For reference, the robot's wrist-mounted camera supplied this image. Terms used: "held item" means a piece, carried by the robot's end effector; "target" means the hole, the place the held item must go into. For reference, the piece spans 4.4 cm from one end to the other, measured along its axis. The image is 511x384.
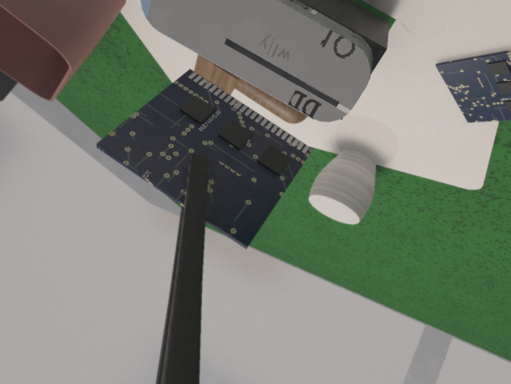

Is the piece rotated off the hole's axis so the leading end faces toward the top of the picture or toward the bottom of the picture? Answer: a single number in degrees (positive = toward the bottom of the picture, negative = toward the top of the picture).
-13

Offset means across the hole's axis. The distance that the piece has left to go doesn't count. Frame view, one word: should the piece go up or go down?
up

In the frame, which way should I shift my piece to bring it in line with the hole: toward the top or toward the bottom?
top

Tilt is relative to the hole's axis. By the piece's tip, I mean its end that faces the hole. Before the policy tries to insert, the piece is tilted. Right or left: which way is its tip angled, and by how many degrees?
Right, 12 degrees

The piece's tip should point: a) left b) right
a

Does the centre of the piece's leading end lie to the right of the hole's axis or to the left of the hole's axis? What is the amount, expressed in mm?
3 mm left

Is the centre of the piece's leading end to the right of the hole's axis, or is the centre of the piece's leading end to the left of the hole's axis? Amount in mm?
3 mm left

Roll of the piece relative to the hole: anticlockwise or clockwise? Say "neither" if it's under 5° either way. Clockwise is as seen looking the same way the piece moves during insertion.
neither

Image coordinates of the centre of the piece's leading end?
[250, 109]

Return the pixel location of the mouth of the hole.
[281, 72]

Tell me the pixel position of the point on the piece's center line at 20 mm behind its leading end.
[218, 144]

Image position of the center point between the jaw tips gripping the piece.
[197, 163]

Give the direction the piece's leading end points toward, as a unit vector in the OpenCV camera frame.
[0.47, -0.64, 0.61]

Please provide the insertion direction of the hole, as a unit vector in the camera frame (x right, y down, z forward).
[0.28, -0.49, 0.82]

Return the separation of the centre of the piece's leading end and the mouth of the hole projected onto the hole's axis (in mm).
30

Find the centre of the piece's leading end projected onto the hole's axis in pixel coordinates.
[260, 96]

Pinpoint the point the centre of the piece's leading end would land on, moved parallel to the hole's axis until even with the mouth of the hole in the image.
[273, 84]

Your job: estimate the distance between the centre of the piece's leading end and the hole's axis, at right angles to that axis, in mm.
6
